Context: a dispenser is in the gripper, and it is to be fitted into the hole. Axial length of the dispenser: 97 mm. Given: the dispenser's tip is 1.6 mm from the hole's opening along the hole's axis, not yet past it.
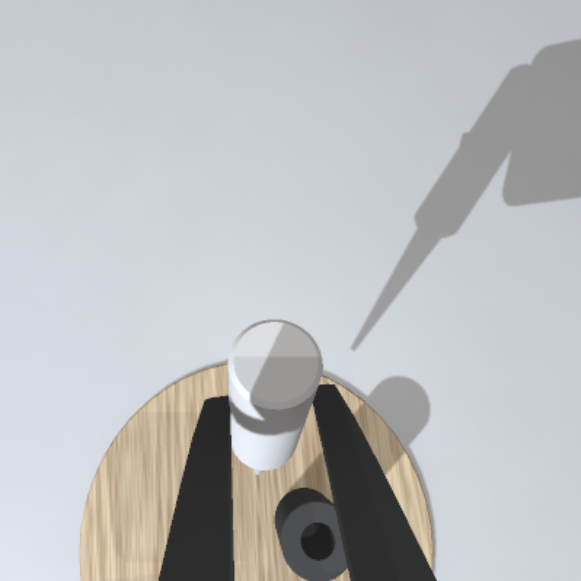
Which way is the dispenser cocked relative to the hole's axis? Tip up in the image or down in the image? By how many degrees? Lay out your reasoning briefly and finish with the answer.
Tip at x=258, y=471
50 mm back along its center line: x=264, y=430
If it were straight, that would be at x=261, y=485
The difference has a component of 54.7 px up in the image
At about 4.3 px/mm, that's 54.7 / 4.3 = 12.7 mm
Its tail end leans asin(12.7 / 50) = 15° that way, so its tip points down in the image
=> down, 15 deg
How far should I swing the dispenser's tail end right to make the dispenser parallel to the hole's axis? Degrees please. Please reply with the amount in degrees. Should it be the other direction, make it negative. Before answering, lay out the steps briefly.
Tip at x=258, y=471
50 mm back along its center line: x=264, y=430
If it were straight, that would be at x=261, y=485
The difference has a component of 4.2 px right
At about 4.09 px/mm, that's 4.2 / 4.09 = 1.0 mm
Its tail end leans asin(1.0 / 50) = 1° that way, so its tip points left
=> -1
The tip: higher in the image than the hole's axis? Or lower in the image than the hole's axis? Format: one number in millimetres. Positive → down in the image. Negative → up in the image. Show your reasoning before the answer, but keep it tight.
Tip at x=258, y=471, hole at x=318, y=541
Gap along the axis ≈ 1.6 mm
Pushed straight in, it lands at x=257, y=471
Its miss has a component of 69.9 px up in the image
Scale that way ≈ 3.39 px/mm
Offset = 69.9 / 3.39 = 20.6 mm
=> -20.6
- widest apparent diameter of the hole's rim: 38 px
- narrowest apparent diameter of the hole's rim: 34 px
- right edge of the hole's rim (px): x=335, y=541
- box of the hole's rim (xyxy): [300, 522, 335, 560]
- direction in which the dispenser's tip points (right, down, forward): [-0.02, 0.51, 0.86]
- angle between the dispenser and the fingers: 55 deg
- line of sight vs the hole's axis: 11 deg
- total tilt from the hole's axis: 15 deg
